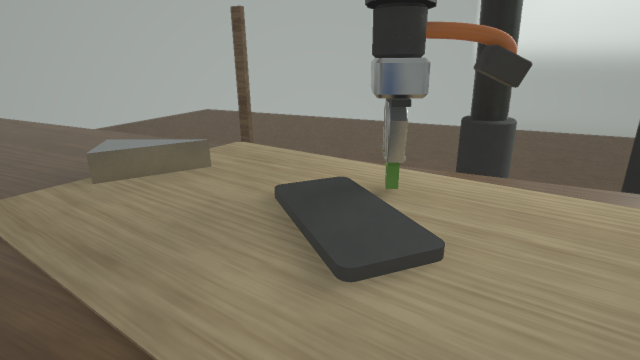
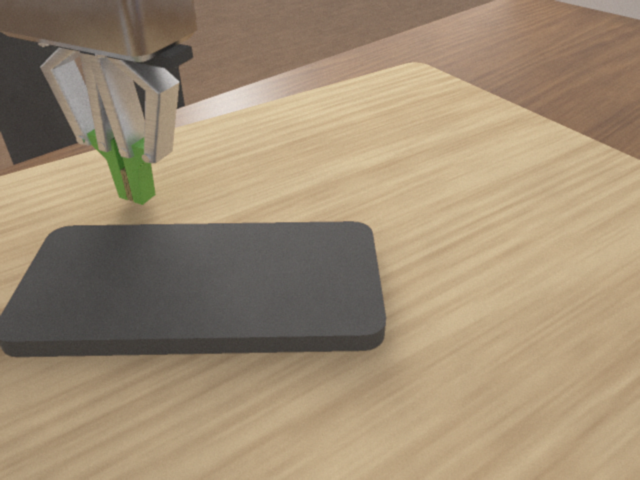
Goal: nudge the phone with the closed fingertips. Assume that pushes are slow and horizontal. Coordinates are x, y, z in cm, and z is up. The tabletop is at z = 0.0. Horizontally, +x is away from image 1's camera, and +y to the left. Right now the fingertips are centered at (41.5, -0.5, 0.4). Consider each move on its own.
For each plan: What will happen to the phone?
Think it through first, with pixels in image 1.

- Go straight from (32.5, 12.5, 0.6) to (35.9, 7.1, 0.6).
Center of mass: (344, 215)
Path: (242, 225) to (314, 207)
Looking along the push, its line passes 2.6 cm left of the center of mass.
Pushing on the left turns it clockwise.
Answer: It slides, and turns clockwise by about 15° (seen from above).

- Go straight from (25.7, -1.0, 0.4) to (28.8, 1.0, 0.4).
Center of mass: (344, 215)
Path: (449, 274) to (403, 248)
Looking along the push, its line passes 0.1 cm right of the center of mass.
That leaves almost no lever to turn it.
Answer: It slides along with almost no turn.

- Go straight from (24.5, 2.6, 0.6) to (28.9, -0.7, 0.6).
Center of mass: (344, 215)
Path: (391, 284) to (429, 246)
Looking along the push, its line passes 7.6 cm right of the center of mass.
Pushing on the right turns it counterclockwise.
Answer: It slides, and turns counterclockwise by about 20° (seen from above).
